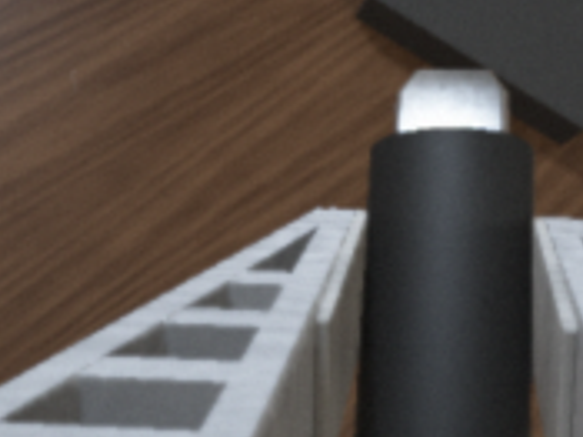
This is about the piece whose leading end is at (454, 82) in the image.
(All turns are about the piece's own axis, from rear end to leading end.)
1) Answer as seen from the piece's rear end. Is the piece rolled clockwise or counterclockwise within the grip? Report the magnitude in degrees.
5° counterclockwise
